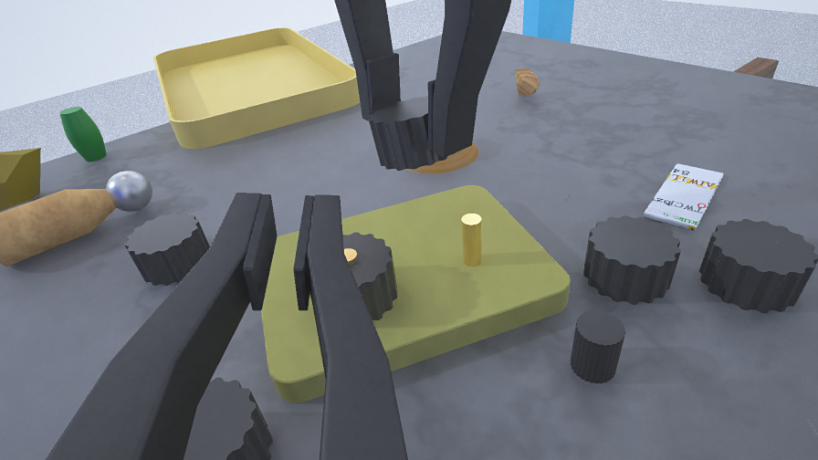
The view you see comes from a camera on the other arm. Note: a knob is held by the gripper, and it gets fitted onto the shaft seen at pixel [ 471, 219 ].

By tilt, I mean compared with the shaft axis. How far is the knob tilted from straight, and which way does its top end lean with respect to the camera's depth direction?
8 degrees, top end away from the camera
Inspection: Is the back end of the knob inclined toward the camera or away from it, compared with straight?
The back end is inclined 8° away from the camera.
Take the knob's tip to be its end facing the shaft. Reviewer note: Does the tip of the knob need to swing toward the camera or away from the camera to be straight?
The tip needs to swing 8° away from the camera.
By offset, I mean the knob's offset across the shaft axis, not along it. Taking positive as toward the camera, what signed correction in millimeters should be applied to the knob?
+25.8 mm
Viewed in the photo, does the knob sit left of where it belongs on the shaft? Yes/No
Yes
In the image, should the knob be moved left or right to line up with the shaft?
Right
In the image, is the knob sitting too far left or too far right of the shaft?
Left
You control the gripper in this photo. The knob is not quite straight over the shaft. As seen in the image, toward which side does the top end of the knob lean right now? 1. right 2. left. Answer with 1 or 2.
2
